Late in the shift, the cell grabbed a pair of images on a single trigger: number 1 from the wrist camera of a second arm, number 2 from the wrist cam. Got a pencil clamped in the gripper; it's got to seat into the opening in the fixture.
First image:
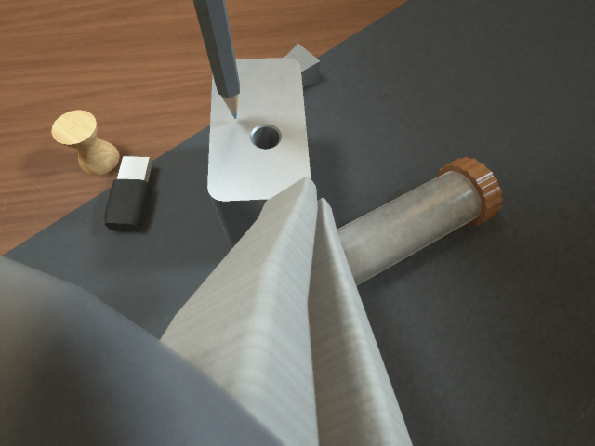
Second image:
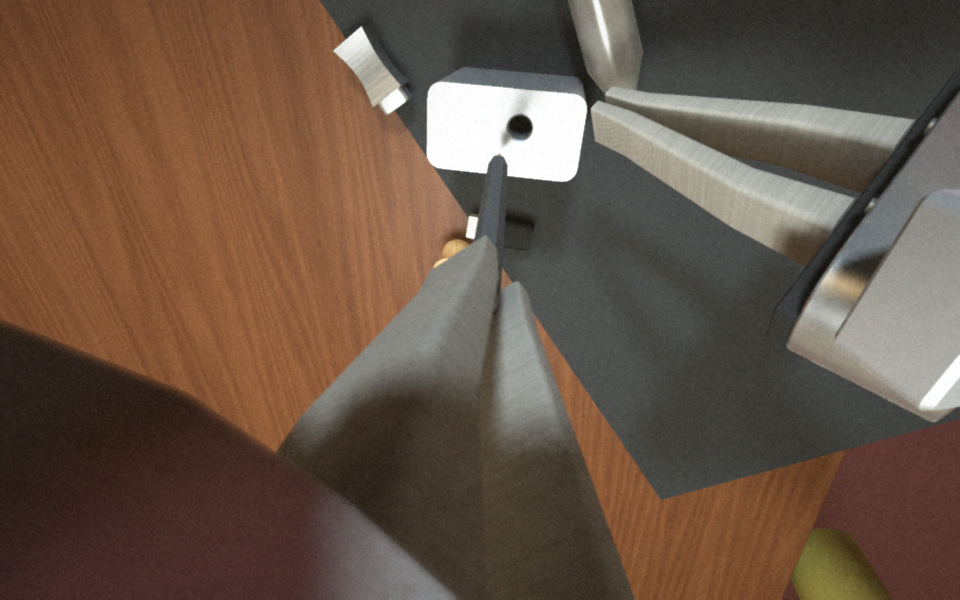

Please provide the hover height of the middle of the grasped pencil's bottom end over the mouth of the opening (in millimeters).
2 mm

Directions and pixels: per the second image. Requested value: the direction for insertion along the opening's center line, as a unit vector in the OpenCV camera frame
[0.15, -0.50, 0.85]

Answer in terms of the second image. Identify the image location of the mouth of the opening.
[519, 128]

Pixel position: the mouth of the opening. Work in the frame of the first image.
[265, 136]

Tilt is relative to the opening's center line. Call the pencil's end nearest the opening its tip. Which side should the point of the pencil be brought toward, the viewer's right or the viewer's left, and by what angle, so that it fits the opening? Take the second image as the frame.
The viewer's right, 5°

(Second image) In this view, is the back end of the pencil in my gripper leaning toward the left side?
No

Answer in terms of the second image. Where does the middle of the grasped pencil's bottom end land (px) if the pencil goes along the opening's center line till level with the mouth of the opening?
[499, 152]

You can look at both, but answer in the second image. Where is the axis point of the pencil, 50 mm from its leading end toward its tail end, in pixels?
[495, 188]

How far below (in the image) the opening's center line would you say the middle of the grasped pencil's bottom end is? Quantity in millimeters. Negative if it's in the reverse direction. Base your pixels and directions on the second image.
+11

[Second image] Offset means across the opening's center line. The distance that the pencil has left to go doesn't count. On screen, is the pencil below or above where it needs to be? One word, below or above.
below

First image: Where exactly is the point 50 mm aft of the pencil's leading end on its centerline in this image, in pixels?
[211, 9]

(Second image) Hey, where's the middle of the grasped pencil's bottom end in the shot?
[499, 153]

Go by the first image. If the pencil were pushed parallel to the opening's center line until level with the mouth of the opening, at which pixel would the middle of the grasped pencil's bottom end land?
[236, 121]

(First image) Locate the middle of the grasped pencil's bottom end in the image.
[235, 118]

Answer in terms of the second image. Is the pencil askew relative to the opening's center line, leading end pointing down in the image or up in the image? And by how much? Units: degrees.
0°

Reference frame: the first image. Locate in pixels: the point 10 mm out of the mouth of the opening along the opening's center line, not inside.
[264, 119]
